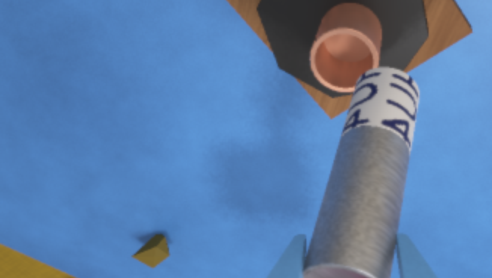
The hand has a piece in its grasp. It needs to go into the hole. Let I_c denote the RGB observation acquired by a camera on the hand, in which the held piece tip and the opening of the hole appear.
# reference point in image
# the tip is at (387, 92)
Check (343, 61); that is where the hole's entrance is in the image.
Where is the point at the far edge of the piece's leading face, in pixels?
(382, 115)
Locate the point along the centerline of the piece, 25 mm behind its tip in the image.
(374, 148)
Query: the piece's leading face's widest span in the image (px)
65
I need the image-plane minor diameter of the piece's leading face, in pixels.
49
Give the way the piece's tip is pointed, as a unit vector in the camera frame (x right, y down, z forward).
[0.21, -0.75, 0.63]
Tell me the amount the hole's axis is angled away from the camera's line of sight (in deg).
26
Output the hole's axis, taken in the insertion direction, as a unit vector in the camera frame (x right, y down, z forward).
[0.12, -0.61, 0.79]
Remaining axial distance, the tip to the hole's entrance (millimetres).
25.0 mm
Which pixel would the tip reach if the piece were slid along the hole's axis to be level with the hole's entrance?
(389, 58)
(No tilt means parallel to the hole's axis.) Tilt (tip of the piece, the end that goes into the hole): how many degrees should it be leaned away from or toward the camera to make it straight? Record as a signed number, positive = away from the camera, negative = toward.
13°
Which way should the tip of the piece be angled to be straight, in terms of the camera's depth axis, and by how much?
Away from the camera, 13°
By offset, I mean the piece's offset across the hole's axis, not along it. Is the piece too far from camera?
No
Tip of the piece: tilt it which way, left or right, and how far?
4° to the left
